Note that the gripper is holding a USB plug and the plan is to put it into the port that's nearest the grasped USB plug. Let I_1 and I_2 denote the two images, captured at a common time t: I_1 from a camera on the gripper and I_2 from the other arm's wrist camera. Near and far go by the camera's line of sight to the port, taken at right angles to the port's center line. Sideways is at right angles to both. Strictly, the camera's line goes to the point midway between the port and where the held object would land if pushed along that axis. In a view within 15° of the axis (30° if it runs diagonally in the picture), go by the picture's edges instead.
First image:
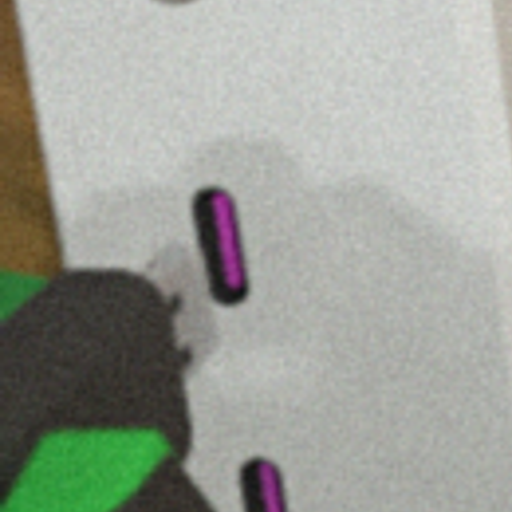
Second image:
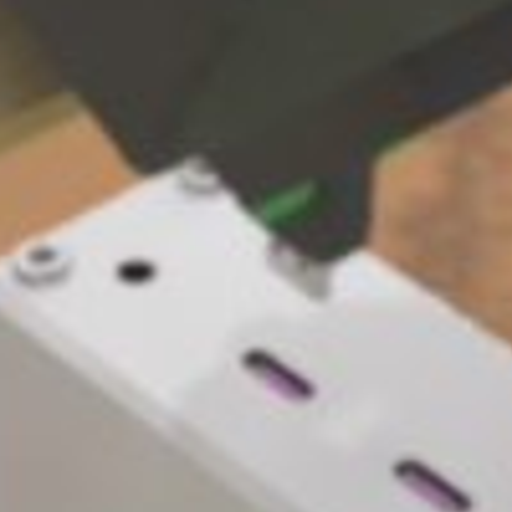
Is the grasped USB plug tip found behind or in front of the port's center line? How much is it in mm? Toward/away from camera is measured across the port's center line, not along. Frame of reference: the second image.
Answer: 3 mm behind
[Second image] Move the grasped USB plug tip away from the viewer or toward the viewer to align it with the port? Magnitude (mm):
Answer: 3 mm toward
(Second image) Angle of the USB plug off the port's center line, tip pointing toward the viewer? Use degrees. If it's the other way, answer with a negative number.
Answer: -2
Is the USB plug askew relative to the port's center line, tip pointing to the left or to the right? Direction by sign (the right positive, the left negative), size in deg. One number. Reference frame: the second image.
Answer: -2
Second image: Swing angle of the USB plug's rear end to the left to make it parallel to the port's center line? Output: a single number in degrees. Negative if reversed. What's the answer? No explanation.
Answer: +2
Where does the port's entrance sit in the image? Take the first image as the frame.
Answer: [220, 246]
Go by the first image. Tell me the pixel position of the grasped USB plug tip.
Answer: [193, 296]
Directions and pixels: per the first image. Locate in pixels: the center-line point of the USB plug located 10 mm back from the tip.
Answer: [89, 402]
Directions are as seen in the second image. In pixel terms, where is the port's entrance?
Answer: [278, 374]
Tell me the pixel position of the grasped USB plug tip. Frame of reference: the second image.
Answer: [298, 279]
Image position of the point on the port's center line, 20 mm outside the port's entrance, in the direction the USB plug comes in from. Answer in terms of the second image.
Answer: [281, 203]
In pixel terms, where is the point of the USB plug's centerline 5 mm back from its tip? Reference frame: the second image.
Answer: [300, 238]
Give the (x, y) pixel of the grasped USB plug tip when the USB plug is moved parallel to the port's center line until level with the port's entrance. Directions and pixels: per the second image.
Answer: [296, 350]
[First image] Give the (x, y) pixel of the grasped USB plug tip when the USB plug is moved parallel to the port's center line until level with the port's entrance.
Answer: [269, 226]
